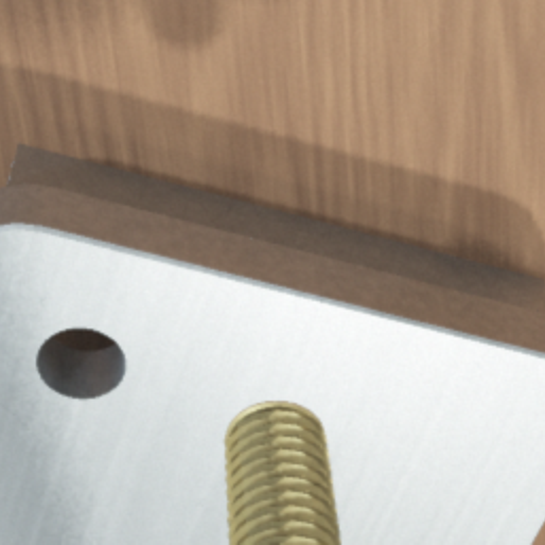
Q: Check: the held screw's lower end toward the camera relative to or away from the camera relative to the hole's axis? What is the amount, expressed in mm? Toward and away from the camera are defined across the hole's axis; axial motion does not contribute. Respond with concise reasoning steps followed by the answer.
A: Leading end at (275, 435), hole at (81, 364)
Gap along the axis ≈ 21.1 mm
Pushed straight in, it lands at (262, 272)
Its miss has a component of 97.6 px toward the camera
Scale that way ≈ 8.61 px/mm
Offset = 97.6 / 8.61 = 11.3 mm
Answer: toward, 11.3 mm
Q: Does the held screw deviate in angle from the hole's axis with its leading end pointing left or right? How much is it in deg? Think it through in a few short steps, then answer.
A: Leading end at (275, 435)
10 mm back along its center line: (284, 541)
If it were straight, that would be at (282, 537)
The difference has a component of 2.3 px right
At about 14.29 px/mm, that's 2.3 / 14.29 = 0.2 mm
Its tail end leans asin(0.2 / 10) = 1° that way, so its leading end points left
Answer: left, 1°
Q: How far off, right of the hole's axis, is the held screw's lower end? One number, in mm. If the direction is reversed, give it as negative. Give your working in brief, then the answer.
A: Leading end at (275, 435), hole at (81, 364)
Gap along the axis ≈ 21.1 mm
Pushed straight in, it lands at (262, 272)
Its miss has a component of 178.3 px right
Scale that way ≈ 10.67 px/mm
Offset = 178.3 / 10.67 = 16.7 mm
Answer: 16.7
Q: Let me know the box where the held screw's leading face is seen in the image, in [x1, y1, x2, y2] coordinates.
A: [225, 398, 324, 471]
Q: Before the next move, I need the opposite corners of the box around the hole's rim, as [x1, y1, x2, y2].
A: [36, 327, 126, 399]
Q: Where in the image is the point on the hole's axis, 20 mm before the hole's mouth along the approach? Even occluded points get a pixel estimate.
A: (60, 526)
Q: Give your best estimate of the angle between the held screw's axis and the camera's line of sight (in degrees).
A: 45°
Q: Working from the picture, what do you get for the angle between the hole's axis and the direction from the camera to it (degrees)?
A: 40°
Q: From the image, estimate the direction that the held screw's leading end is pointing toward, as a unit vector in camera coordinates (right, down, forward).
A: [0.00, -0.47, 0.88]
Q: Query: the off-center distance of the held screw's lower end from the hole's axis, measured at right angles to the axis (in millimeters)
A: 20.2 mm
